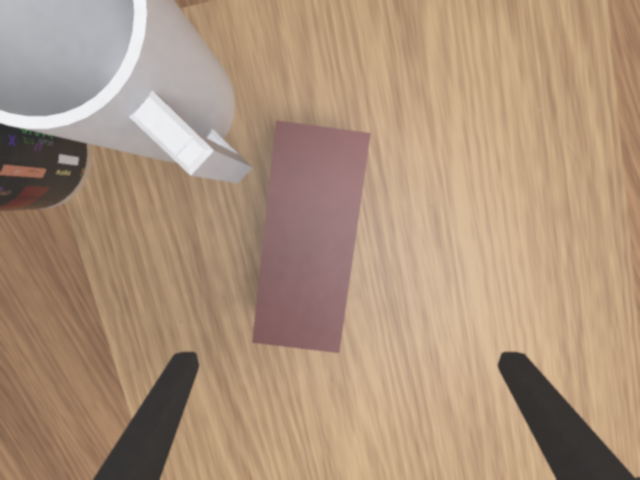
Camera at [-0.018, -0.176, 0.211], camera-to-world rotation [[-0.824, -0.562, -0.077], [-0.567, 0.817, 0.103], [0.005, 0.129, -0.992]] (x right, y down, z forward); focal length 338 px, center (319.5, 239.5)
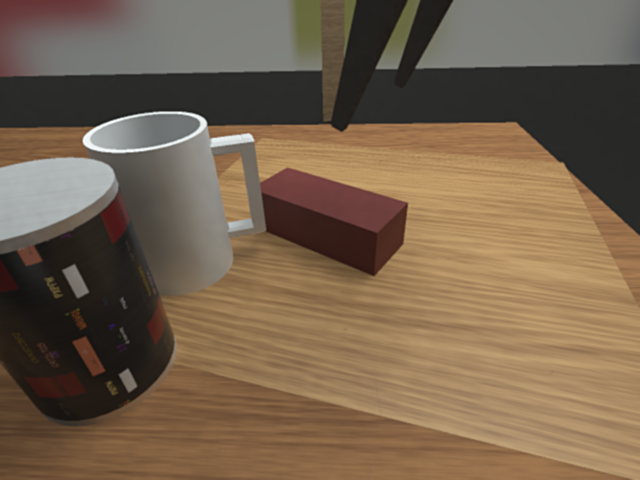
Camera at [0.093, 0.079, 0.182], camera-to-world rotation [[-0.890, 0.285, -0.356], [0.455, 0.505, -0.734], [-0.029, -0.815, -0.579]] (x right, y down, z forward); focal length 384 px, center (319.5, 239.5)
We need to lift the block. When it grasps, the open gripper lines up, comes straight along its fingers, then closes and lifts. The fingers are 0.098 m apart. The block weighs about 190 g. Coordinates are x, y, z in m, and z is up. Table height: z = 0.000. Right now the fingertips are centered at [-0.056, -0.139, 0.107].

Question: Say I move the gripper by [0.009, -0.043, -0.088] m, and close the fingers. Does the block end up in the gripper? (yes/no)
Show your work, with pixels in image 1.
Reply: Open fingertips: [280, 217] and [452, 218]
Their height above the table: 0.019 m
Way in: a finger hits the block at [268, 240].
Answer: no

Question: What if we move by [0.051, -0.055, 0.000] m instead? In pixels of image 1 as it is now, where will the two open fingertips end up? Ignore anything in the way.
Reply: [149, 122] and [478, 123]

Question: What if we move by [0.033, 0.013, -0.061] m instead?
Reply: [171, 285] and [367, 285]

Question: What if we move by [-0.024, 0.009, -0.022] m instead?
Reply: [256, 382] and [502, 382]

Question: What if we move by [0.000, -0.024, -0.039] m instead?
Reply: [260, 273] and [485, 273]

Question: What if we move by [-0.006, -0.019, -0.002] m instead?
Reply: [247, 320] and [547, 320]

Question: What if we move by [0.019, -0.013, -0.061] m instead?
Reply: [222, 260] and [420, 260]

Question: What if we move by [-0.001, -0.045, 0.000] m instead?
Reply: [277, 248] and [590, 248]
